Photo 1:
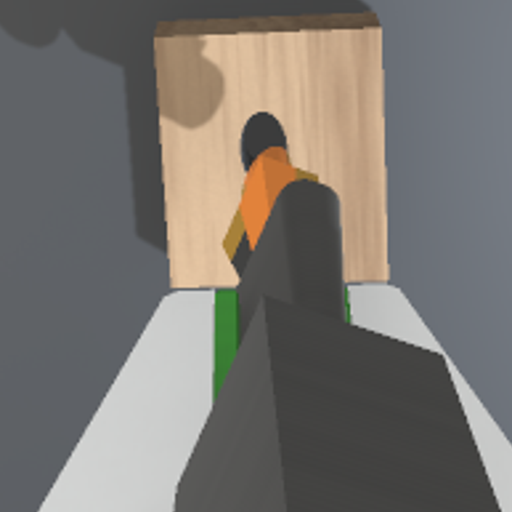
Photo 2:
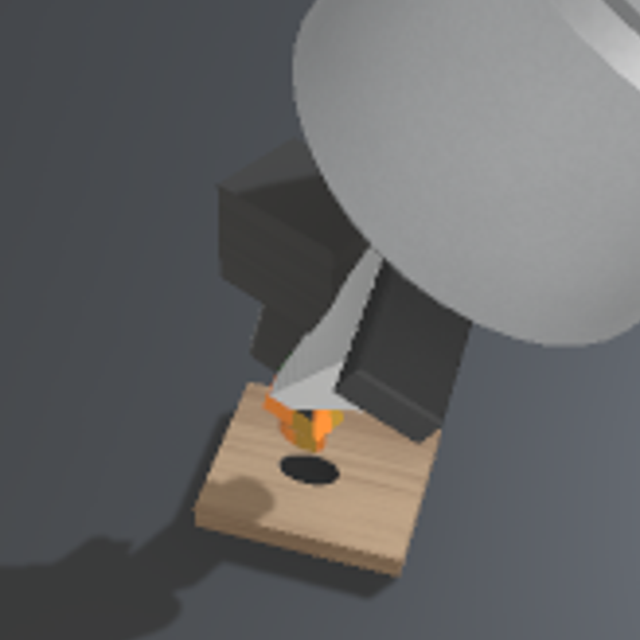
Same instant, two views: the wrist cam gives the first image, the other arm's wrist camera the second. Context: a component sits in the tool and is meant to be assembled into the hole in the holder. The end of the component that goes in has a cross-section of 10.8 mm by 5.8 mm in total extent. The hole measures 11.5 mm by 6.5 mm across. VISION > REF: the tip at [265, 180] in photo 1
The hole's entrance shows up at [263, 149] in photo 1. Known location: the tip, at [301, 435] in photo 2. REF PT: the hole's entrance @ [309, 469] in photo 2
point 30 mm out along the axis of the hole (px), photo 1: [268, 311]
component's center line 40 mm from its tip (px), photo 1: [307, 477]
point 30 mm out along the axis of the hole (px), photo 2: [310, 363]
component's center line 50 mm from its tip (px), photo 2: [311, 216]
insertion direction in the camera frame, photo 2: [0.01, 0.60, 0.80]
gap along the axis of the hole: 9.4 mm
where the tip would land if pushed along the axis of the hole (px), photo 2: [301, 466]
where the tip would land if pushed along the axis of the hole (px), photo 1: [264, 139]

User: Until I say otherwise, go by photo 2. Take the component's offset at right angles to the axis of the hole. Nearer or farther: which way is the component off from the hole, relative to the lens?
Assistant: Farther

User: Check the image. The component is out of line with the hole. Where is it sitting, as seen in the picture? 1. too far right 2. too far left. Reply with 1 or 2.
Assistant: 2

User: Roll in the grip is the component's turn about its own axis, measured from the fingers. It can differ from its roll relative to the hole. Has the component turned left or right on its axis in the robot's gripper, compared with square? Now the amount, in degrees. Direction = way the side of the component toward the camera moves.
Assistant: left, 25°

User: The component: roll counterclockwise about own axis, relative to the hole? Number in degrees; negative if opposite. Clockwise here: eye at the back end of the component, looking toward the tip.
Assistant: -25

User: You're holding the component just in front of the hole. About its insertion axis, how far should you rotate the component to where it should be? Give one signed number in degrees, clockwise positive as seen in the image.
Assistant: -25°

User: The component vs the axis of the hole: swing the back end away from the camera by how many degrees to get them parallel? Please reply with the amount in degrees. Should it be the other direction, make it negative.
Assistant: -4
